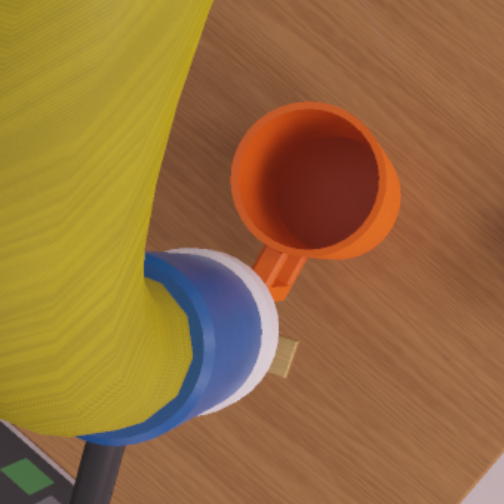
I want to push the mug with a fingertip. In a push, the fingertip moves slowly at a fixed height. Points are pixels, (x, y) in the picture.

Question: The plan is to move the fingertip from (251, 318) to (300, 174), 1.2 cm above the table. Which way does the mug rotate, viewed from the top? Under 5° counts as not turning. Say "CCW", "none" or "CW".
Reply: CW
